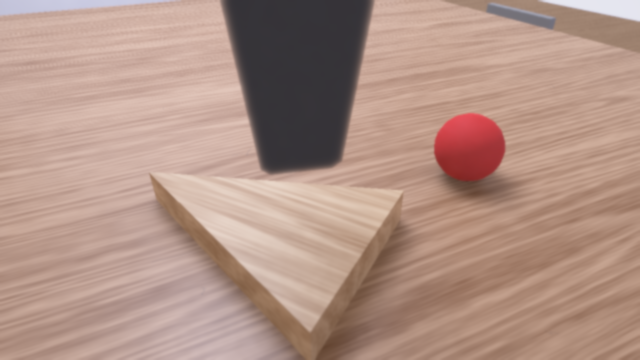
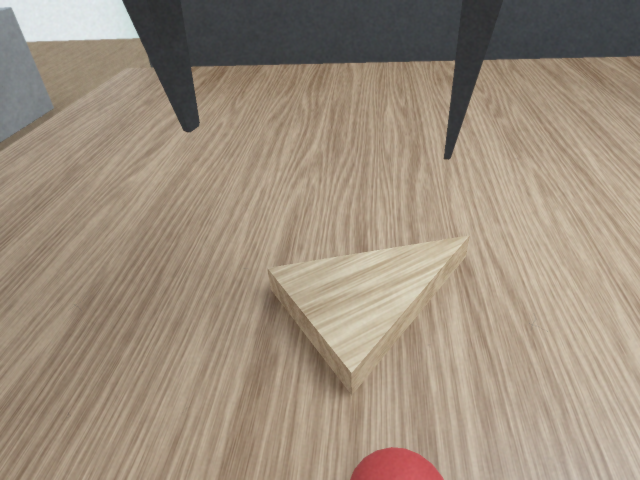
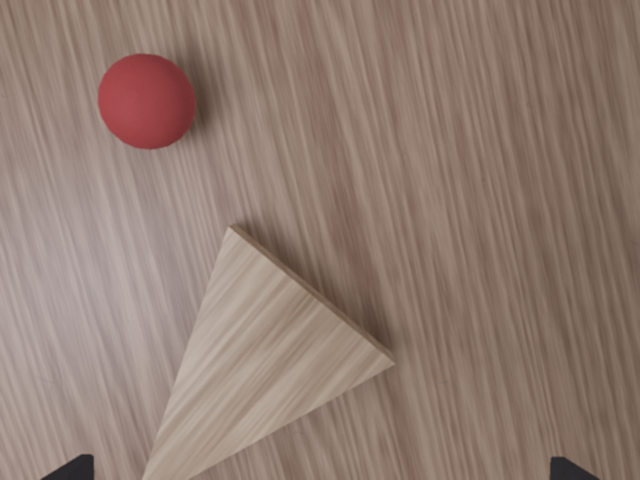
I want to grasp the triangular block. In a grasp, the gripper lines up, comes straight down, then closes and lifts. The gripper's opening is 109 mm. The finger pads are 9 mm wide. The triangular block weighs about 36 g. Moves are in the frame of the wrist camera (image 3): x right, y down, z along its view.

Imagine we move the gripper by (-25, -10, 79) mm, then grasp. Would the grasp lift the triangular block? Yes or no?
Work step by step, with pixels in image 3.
Open fingertips: (107, 362) and (400, 363)
Their height above the table: 7 mm
Way in: clear.
The fingers overlap it by 8 mm from their tips.
Width at the pads: 78 mm
Once gripped, the pads press on it about 10° from head-on.
Weight: about 36 g
Center of mass: (253, 362), 13 mm horizontally from the middle of where it's gripped
The pads can hold that.
Answer: Yes

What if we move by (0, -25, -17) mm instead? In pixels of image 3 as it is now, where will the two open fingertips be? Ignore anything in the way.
(64, 384) and (580, 386)

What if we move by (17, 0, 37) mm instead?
(195, 423) and (556, 424)

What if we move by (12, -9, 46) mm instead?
(187, 386) and (530, 387)

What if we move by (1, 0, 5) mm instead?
(104, 462) and (544, 464)

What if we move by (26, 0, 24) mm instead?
(218, 437) and (607, 438)

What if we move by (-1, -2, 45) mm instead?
(144, 410) and (490, 411)

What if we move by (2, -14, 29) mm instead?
(140, 385) and (519, 386)
